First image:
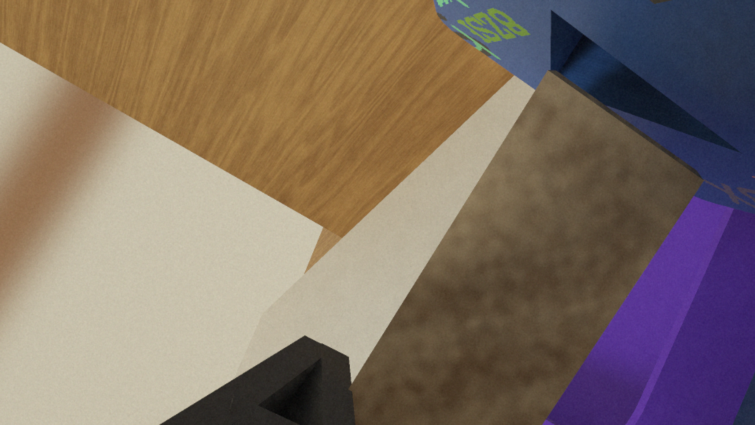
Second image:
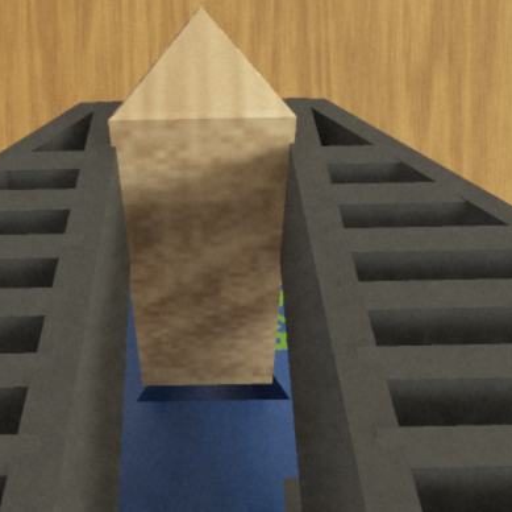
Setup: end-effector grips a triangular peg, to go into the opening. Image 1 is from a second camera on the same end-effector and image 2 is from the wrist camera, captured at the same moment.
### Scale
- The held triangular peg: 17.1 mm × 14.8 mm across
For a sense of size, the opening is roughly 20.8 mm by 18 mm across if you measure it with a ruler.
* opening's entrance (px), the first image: [610, 85]
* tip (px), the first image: [600, 119]
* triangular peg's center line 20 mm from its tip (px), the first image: [479, 308]
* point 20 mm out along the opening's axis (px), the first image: [488, 275]
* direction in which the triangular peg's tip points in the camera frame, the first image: [0.52, -0.85, -0.08]
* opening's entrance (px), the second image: [212, 360]
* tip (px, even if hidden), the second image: [206, 352]
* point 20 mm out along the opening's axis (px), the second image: [212, 284]
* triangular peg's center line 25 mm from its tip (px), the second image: [204, 251]
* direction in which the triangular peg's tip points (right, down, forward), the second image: [0.01, 0.62, 0.78]
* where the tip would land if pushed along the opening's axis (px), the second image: [206, 362]
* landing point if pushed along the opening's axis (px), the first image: [619, 90]
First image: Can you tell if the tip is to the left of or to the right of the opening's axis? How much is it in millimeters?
0.9 mm right
